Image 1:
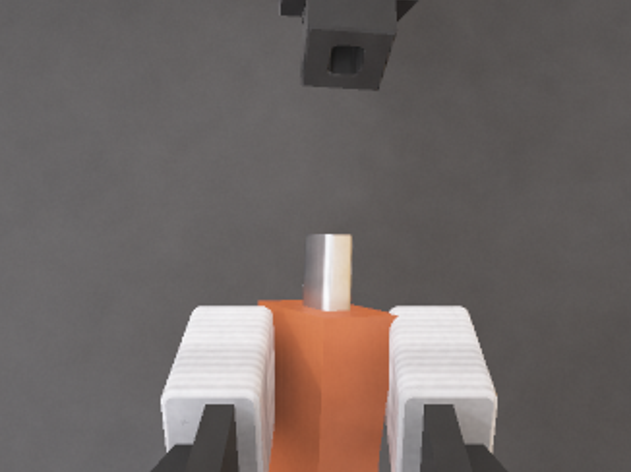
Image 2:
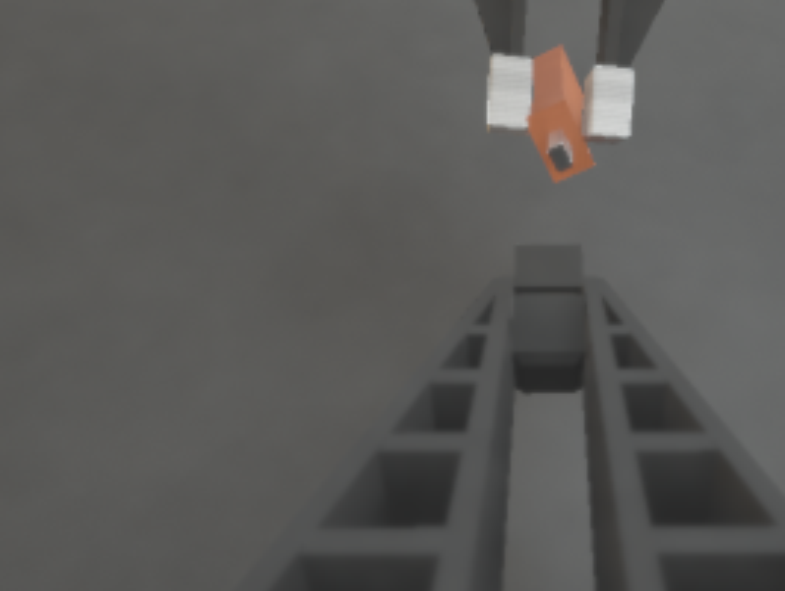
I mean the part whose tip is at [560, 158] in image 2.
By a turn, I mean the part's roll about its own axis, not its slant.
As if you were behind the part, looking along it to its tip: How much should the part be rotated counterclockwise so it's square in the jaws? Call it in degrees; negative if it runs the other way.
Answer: +31

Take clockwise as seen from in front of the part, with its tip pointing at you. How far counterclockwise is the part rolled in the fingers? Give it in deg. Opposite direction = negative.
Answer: +31
